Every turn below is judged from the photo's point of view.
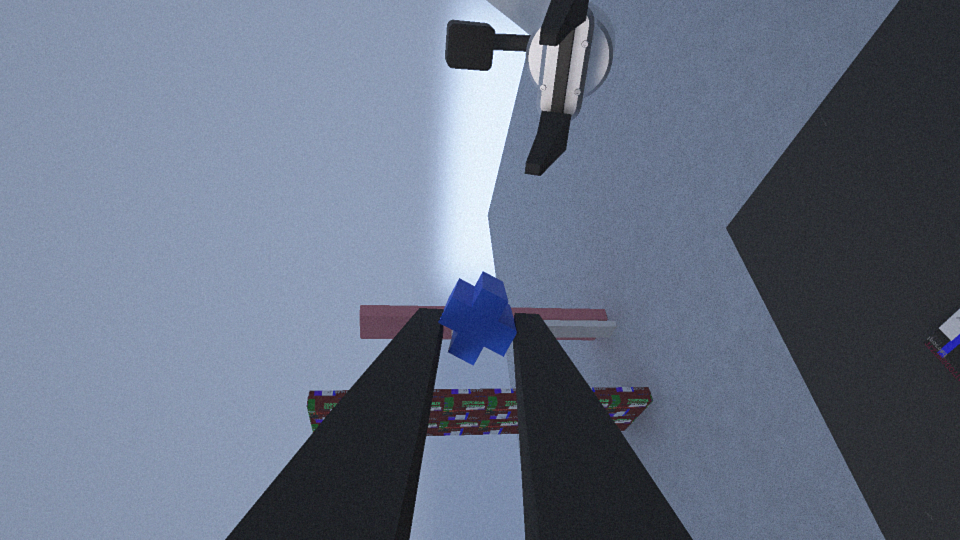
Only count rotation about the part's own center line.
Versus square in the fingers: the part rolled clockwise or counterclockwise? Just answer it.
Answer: clockwise
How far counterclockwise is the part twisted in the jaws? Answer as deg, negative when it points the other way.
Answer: -25
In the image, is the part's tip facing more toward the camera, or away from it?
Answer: away
